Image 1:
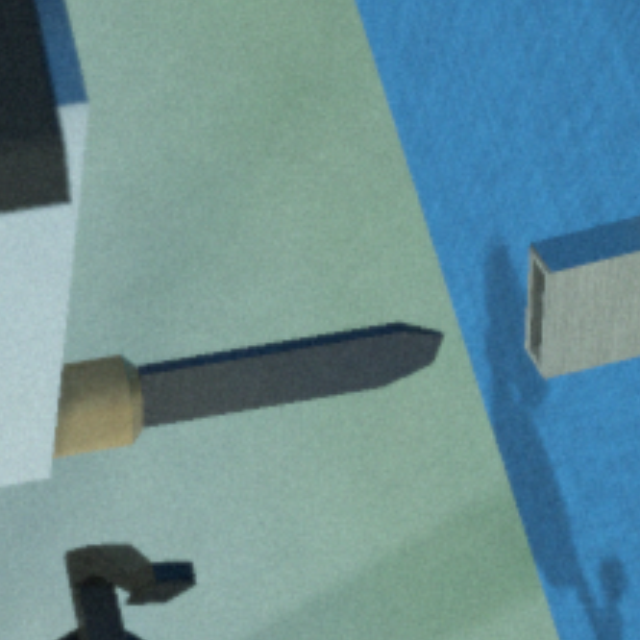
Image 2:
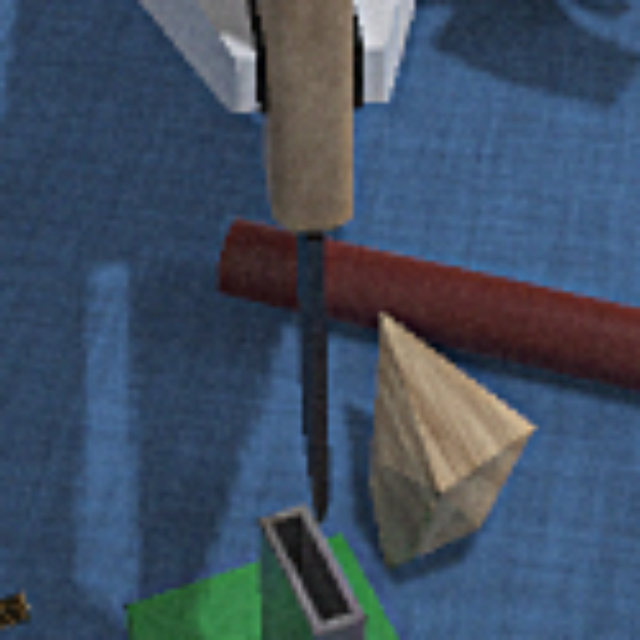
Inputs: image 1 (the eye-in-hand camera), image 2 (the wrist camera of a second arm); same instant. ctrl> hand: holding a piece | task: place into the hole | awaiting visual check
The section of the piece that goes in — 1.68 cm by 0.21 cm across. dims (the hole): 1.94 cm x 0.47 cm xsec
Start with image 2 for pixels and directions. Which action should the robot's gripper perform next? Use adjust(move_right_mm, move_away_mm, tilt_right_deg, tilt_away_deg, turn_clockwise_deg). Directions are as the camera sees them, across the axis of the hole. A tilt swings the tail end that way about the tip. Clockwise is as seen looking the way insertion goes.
adjust(-0.9, 2.0, 1, -9, -16)
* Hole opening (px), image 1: [536, 313]
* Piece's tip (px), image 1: [437, 347]
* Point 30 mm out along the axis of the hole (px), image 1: [355, 358]
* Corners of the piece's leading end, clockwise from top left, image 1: [442, 331], [444, 336], [433, 363], [431, 358]
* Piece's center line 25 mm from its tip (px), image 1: [290, 372]
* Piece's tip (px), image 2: [316, 504]
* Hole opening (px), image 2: [310, 565]
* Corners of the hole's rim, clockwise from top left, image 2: [271, 522], [300, 512], [351, 610], [321, 621]
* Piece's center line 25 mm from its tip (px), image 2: [313, 363]
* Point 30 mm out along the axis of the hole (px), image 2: [309, 429]
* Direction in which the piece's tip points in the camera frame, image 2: [0.02, 0.85, 0.52]
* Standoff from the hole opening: 16.3 mm
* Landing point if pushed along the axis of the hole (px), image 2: [317, 576]
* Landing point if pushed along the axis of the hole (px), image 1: [535, 323]

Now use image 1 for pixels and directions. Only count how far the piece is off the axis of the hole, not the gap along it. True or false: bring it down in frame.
False

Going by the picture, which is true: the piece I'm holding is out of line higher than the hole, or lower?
lower
